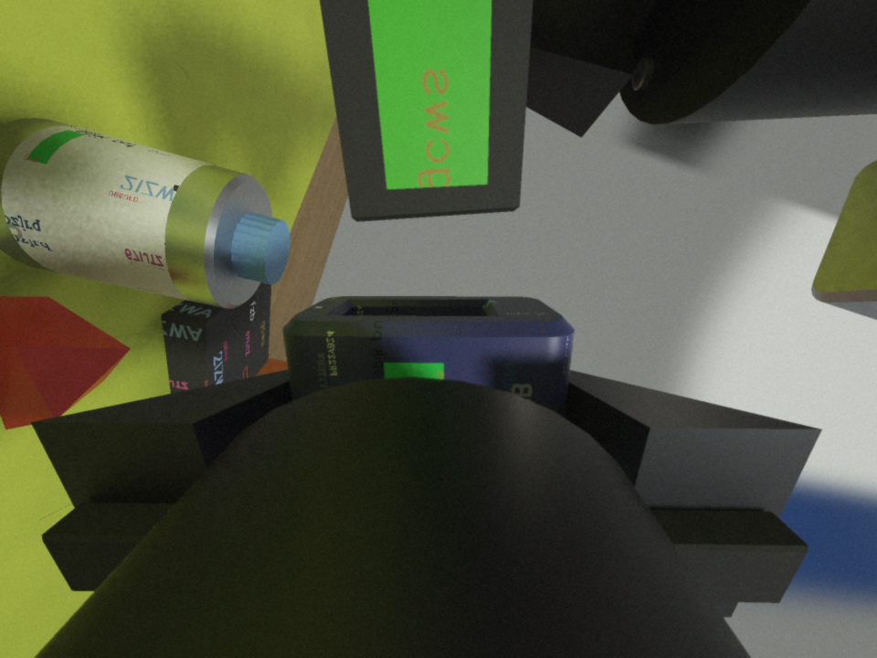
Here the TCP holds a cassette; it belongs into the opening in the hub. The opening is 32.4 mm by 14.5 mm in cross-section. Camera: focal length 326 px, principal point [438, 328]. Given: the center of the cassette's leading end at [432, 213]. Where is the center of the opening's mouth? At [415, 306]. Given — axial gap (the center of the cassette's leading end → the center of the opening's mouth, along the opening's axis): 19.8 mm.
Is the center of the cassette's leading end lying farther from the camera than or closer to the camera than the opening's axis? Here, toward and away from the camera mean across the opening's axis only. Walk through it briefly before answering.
Tip at [432, 213], opening at [415, 306]
Gap along the axis ≈ 19.8 mm
Pushed straight in, it lands at [433, 310]
Its miss has a component of 4.1 px closer to the camera
Scale that way ≈ 0.99 px/mm
Offset = 4.1 / 0.99 = 4.1 mm
Final answer: Closer

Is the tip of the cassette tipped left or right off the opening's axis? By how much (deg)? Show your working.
Tip at [432, 213]
30 mm back along its center line: [423, 13]
If it were straight, that would be at [431, 29]
The difference has a component of 8.5 px left
At about 6.04 px/mm, that's 8.5 / 6.04 = 1.4 mm
Its back end leans asin(1.4 / 30) = 3° that way, so its tip points right
Final answer: Right, 3°

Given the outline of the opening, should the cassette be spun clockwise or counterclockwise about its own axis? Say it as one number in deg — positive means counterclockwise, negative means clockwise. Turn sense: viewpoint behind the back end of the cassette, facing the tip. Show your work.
Across its tip, its midline runs from [357, 218] to [502, 208]
Matched to the opening, that would run from [359, 216] to [506, 210]
So it's rolled about 13° counterclockwise
Final answer: -13

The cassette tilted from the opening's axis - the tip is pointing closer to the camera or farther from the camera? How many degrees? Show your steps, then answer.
Tip at [432, 213]
30 mm back along its center line: [423, 13]
If it were straight, that would be at [431, 29]
The difference has a component of 18.3 px closer to the camera
At about 3.78 px/mm, that's 18.3 / 3.78 = 4.8 mm
Its back end leans asin(4.8 / 30) = 9° that way, so its tip points farther from the camera
Final answer: Farther, 9°

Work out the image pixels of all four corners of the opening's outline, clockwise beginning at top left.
[333, 313], [352, 300], [482, 300], [490, 314]

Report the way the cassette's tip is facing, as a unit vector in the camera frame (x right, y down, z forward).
[0.04, 0.90, 0.43]
